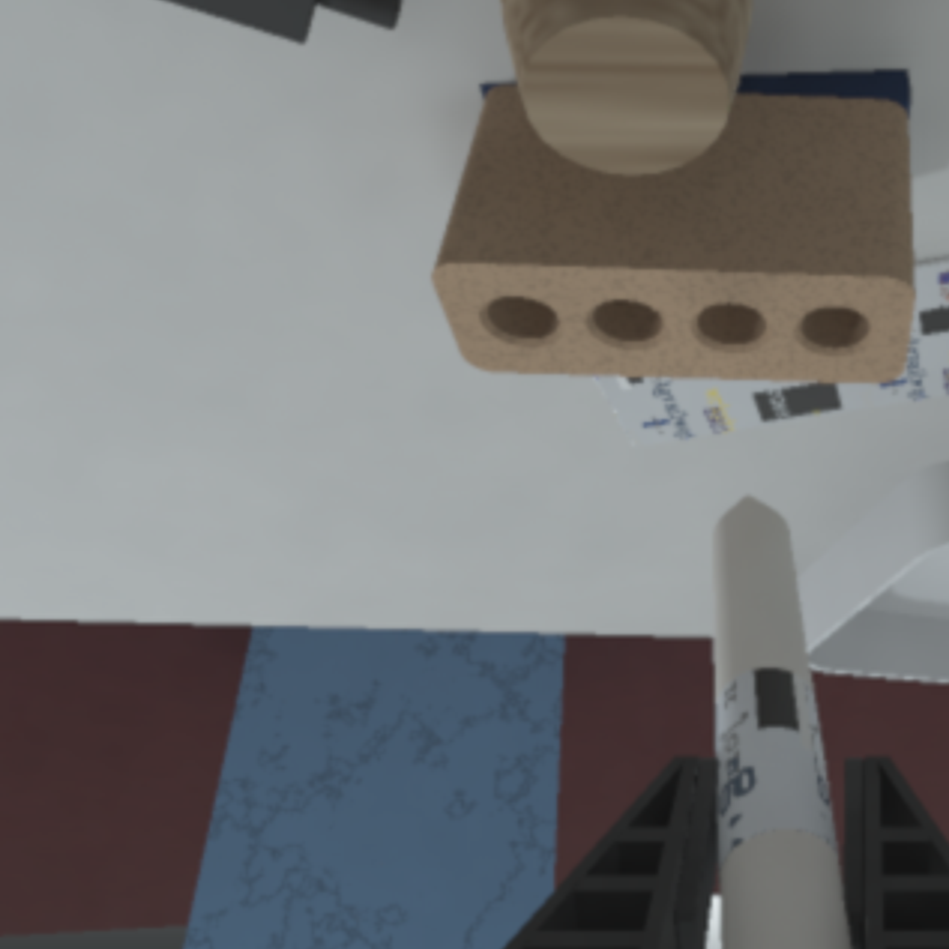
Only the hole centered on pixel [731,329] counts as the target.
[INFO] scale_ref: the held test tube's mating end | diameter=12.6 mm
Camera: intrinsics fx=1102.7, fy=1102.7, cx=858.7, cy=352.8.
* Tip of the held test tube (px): (748, 503)
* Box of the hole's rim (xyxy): [696, 307, 766, 349]
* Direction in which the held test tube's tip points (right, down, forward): [-0.13, -0.37, 0.92]
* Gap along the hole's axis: 45.9 mm
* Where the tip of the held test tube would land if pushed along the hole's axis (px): (762, 296)
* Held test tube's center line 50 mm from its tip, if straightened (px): (727, 809)
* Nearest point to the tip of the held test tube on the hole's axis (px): (713, 531)
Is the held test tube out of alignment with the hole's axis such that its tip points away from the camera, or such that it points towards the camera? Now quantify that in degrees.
Away, 33°
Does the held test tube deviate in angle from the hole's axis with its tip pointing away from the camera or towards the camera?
Away
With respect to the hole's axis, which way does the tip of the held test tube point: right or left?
Left
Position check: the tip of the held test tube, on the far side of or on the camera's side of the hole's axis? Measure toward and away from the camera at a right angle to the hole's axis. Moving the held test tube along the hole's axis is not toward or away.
Camera's side
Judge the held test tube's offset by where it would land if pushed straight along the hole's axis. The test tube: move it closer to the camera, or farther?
Farther
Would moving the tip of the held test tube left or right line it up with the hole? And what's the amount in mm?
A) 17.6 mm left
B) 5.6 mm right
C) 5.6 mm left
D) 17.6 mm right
C
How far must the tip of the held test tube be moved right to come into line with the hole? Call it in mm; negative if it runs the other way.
-5.6
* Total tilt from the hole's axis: 33°
